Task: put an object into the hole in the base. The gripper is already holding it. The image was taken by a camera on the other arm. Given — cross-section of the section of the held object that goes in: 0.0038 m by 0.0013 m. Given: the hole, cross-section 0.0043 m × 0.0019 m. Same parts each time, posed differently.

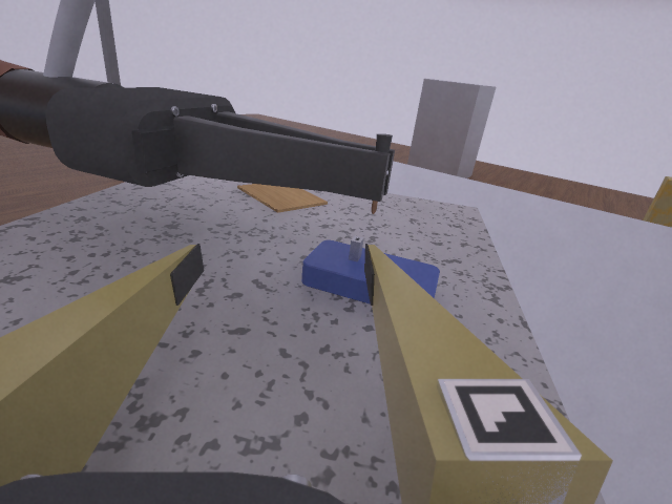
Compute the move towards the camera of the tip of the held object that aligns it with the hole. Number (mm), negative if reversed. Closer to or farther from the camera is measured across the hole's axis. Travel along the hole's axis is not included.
-1.3
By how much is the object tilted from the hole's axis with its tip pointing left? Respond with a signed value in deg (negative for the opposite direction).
-1
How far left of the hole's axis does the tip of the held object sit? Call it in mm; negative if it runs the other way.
-6.4

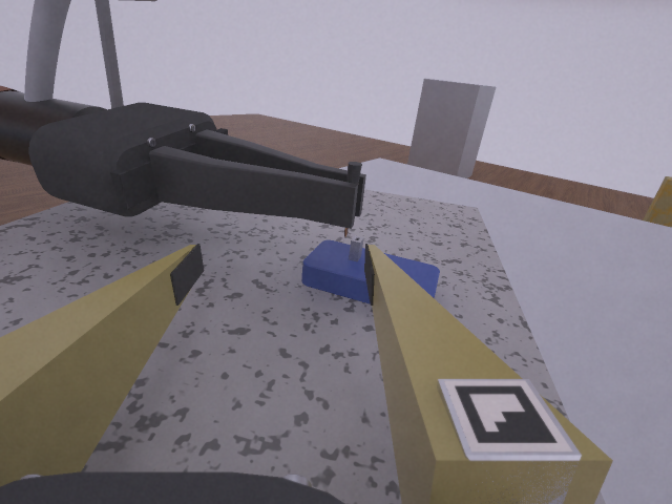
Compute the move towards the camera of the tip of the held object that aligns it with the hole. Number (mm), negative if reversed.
-1.8
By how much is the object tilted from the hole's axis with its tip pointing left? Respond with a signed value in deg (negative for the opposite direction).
0
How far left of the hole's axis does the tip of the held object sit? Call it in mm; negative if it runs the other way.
+6.8

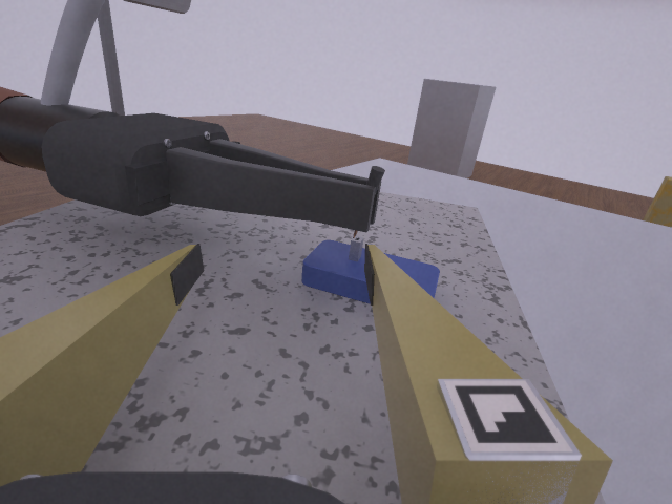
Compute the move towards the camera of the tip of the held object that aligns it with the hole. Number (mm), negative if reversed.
-2.1
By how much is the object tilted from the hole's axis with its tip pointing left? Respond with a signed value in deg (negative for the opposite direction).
+10
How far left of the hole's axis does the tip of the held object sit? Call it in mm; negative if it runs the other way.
+2.1
